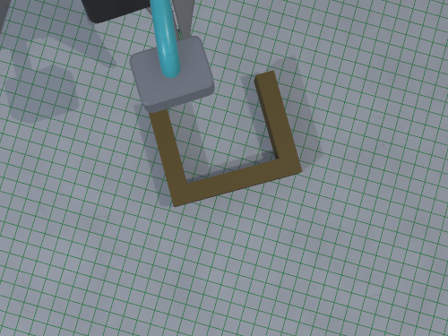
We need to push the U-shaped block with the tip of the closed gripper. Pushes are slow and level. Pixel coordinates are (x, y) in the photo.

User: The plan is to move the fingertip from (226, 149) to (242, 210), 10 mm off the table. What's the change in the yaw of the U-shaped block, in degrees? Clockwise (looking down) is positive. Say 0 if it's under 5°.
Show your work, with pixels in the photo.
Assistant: In the photo, it goes mostly down.
The center of mass is at (227, 152).
The push's line passes through the center of mass.
Pushing down, through the center of mass, slides it with almost no turn.
Answer: 0
